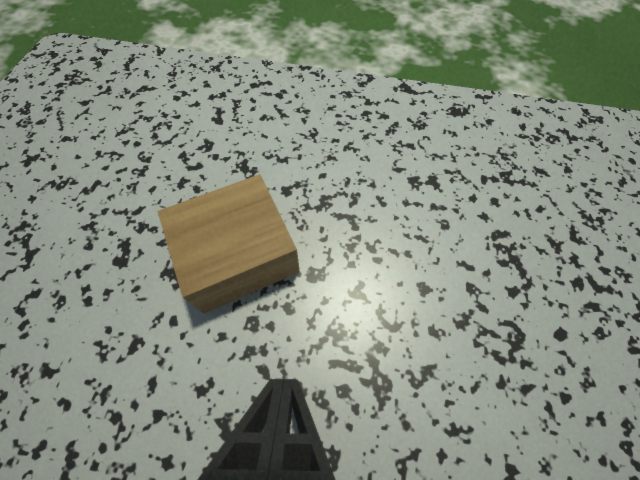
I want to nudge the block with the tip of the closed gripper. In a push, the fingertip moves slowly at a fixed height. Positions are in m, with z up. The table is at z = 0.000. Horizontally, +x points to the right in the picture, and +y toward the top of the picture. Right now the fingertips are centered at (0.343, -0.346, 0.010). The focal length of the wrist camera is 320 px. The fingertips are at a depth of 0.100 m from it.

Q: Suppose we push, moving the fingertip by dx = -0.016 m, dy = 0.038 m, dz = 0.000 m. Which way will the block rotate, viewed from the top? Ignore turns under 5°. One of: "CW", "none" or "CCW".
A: none
